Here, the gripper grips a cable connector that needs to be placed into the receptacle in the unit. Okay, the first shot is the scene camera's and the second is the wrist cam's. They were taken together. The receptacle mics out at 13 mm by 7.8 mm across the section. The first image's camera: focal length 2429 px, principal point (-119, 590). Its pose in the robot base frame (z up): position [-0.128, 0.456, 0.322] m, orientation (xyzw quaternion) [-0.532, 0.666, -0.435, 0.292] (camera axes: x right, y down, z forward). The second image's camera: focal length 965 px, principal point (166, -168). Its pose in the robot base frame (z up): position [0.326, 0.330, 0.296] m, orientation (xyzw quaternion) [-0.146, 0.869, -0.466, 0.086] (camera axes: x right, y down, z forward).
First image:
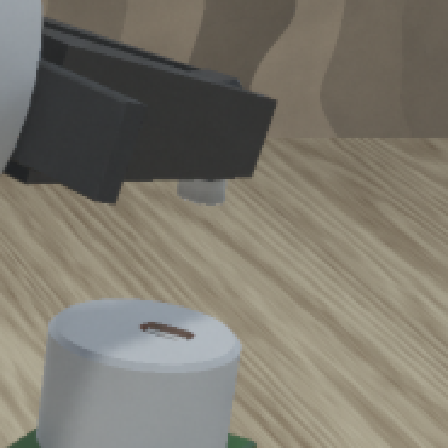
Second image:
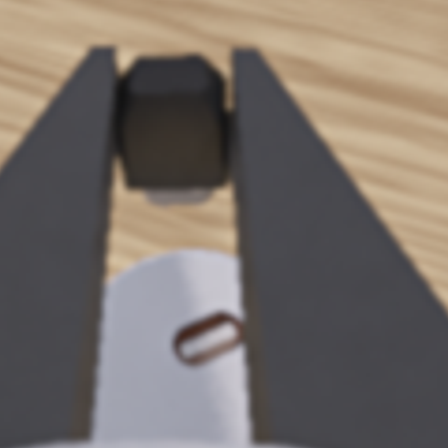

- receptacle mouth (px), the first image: (166, 331)
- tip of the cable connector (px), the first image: (200, 199)
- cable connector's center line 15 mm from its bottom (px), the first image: (206, 133)
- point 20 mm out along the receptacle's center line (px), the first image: (178, 247)
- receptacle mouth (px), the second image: (208, 338)
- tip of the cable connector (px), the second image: (178, 187)
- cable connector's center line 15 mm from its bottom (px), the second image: (173, 129)
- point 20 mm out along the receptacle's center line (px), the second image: (209, 270)
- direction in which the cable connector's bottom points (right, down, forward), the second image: [0.06, 0.82, 0.57]
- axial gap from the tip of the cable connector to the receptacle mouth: 28.7 mm
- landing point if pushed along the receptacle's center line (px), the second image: (179, 287)
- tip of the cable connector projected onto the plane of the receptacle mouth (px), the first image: (183, 318)

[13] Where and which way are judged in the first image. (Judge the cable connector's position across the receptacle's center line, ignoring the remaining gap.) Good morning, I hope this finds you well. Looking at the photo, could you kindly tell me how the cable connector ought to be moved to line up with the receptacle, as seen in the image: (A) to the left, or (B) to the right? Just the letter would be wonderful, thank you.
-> A

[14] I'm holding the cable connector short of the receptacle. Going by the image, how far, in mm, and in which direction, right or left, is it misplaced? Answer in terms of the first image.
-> 3.4 mm, right

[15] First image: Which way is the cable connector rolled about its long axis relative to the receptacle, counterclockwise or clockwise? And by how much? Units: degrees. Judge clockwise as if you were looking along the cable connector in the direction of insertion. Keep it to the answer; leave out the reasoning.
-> 25° clockwise

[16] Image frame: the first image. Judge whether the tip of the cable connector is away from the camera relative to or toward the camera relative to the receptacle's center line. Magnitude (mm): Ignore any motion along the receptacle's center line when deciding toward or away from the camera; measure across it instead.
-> 10.0 mm away
